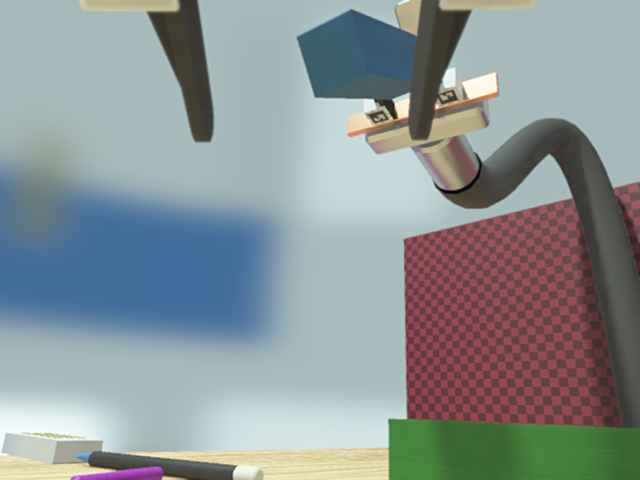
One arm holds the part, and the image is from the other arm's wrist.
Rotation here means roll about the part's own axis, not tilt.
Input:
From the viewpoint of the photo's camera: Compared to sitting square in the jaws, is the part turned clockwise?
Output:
No
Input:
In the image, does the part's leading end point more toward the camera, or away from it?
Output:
Toward
